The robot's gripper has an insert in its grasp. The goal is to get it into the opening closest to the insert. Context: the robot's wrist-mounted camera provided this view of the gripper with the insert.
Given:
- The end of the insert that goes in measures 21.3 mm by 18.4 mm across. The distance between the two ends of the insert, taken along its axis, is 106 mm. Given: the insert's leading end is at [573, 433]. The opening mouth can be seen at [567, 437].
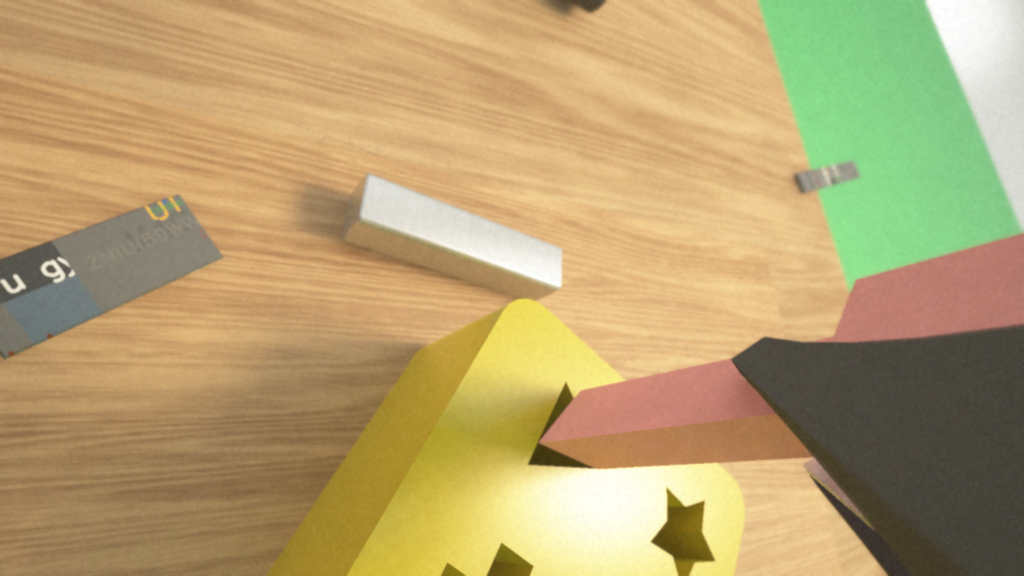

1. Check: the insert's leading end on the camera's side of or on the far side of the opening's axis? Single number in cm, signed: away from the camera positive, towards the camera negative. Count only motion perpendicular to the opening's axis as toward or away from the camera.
0.08
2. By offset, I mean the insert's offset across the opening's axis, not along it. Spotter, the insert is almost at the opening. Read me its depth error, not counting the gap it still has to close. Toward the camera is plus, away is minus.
-0.8 mm
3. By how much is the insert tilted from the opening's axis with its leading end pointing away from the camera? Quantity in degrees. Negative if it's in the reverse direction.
-3
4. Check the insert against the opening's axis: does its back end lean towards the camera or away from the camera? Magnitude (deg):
3 deg away
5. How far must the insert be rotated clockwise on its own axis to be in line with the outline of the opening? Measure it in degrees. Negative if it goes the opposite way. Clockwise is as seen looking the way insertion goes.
-15
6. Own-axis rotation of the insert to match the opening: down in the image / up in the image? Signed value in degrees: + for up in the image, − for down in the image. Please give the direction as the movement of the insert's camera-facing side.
-15
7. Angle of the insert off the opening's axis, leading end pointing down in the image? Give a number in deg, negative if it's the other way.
-1
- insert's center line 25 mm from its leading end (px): [647, 423]
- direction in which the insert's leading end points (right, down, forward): [-0.60, 0.28, 0.75]
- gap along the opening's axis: 0.16 cm
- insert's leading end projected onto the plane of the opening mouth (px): [569, 434]
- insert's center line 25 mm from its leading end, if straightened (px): [643, 422]
